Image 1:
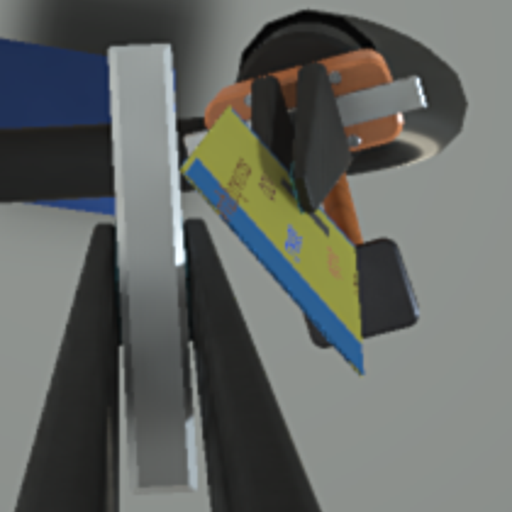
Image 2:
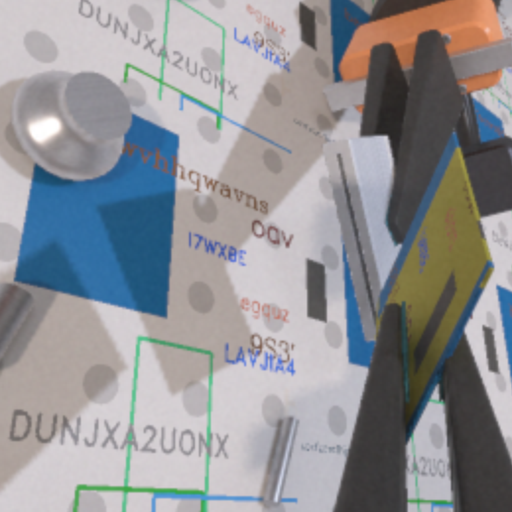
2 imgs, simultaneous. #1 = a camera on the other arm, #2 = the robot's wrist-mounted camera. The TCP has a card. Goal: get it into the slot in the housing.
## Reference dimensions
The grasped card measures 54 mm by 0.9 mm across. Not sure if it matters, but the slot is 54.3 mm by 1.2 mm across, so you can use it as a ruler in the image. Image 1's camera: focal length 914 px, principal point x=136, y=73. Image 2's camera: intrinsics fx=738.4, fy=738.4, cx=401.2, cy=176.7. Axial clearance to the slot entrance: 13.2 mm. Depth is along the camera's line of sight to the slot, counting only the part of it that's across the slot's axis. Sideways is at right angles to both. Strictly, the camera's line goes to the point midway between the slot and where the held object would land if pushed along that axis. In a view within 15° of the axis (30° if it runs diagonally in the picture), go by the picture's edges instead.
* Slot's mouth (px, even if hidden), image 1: x=151, y=257
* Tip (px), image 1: x=270, y=272
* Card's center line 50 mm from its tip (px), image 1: x=284, y=207
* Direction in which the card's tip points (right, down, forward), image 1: [-0.21, 0.11, -0.97]
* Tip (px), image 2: x=415, y=218
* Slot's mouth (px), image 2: x=357, y=240
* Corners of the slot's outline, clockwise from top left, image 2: x=336, y=157, x=340, y=157, x=377, y=323, x=373, y=324
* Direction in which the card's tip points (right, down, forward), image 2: [0.00, -0.31, 0.95]
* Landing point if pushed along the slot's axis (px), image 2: x=426, y=213
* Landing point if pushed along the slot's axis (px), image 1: x=279, y=273
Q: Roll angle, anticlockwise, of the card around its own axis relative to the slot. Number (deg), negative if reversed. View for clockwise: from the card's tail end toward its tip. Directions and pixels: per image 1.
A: -37
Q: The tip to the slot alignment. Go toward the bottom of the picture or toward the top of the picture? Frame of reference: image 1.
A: Up
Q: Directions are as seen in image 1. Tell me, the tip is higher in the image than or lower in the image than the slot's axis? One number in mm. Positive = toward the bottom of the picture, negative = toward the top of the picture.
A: 3
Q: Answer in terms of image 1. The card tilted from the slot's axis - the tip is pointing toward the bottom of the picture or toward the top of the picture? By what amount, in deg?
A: Down, 17°
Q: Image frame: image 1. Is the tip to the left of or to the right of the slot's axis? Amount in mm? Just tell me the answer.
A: Right, 24 mm
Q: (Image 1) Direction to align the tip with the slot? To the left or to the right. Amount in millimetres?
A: Left, 24 mm
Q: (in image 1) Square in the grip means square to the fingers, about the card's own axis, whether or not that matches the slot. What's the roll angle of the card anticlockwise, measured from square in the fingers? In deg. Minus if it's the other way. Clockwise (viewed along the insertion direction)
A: -26
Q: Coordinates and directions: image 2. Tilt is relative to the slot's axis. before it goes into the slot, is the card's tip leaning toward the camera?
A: no
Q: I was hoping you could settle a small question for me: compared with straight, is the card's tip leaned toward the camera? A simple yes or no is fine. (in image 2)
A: No
